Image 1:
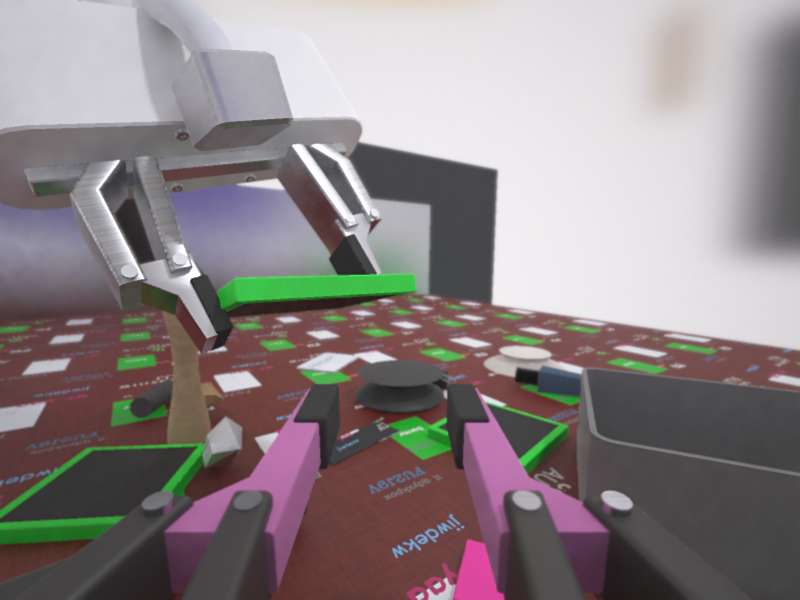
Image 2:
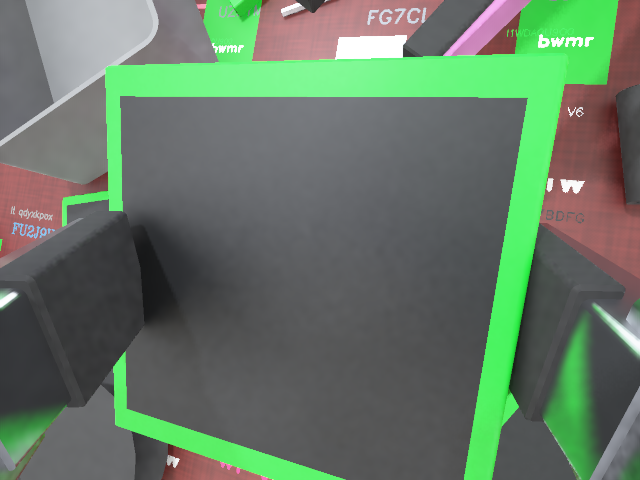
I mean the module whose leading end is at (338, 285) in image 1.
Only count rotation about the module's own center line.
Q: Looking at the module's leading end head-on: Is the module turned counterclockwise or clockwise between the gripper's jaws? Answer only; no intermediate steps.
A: clockwise

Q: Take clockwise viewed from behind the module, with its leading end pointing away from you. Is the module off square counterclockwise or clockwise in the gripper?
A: counterclockwise

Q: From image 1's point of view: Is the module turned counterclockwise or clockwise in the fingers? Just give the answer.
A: clockwise

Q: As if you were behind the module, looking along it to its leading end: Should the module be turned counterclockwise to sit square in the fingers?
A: no
